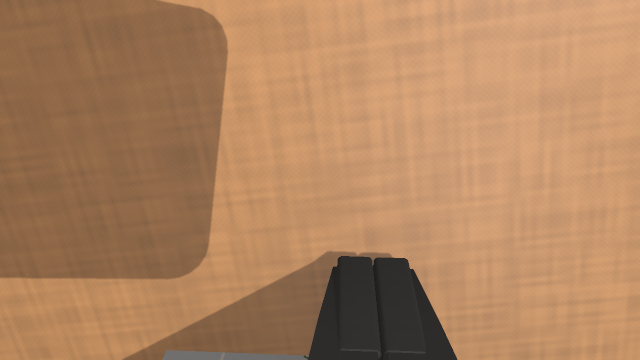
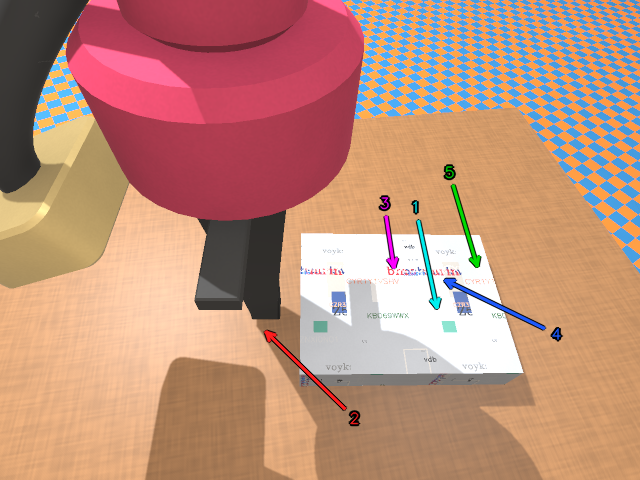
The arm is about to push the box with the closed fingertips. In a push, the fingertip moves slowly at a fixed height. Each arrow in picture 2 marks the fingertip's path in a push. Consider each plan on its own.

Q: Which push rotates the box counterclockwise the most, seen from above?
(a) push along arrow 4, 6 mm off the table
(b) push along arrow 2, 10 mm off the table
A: (a)

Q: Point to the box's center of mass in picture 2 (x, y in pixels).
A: (397, 304)
